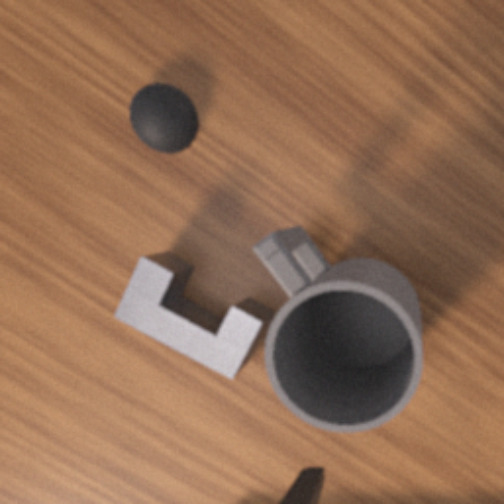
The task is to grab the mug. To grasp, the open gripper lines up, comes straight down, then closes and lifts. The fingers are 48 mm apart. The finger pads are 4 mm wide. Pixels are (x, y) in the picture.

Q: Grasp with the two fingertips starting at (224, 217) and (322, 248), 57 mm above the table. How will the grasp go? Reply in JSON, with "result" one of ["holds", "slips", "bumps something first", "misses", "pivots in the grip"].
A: {"result": "slips"}
